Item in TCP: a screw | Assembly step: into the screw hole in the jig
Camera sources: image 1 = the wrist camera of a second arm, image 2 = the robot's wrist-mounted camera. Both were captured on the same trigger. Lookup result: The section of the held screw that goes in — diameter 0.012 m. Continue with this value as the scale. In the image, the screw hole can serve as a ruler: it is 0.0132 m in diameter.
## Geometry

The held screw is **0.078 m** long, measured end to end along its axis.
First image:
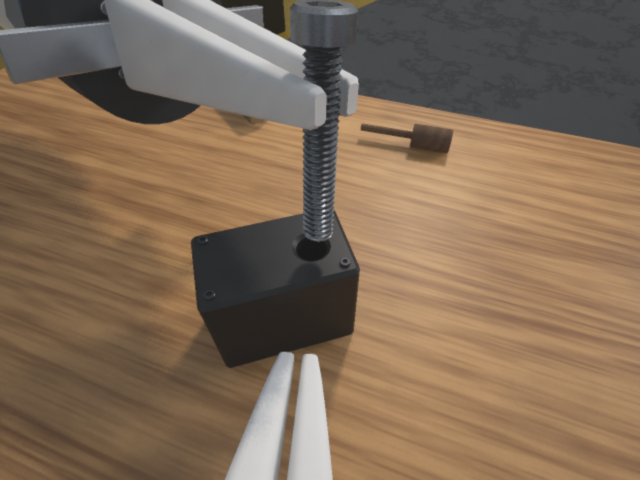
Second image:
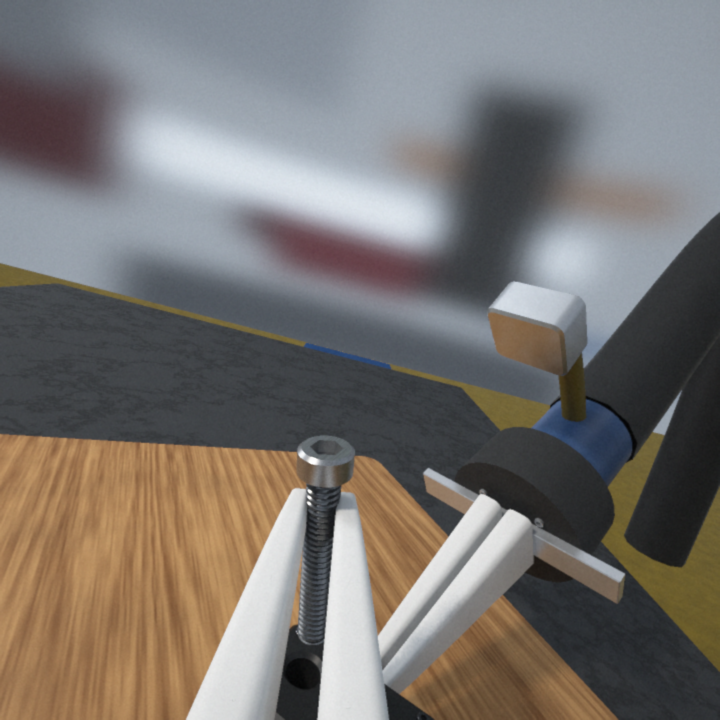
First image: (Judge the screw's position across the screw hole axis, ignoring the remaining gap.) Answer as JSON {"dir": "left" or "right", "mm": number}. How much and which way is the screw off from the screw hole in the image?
{"dir": "right", "mm": 3}

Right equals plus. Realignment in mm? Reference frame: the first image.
-3 mm

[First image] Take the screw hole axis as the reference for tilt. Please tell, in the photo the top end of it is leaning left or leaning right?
right

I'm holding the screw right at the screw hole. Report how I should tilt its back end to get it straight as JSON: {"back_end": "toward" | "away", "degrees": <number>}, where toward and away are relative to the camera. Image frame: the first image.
{"back_end": "toward", "degrees": 12}

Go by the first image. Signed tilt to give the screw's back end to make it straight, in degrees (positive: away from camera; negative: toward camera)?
-12°

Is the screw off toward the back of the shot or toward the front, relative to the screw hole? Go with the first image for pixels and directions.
Toward the front

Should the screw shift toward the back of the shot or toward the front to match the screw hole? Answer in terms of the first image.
Toward the back

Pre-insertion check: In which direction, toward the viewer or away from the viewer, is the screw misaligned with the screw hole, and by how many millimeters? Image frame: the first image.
Toward the viewer, 3 mm
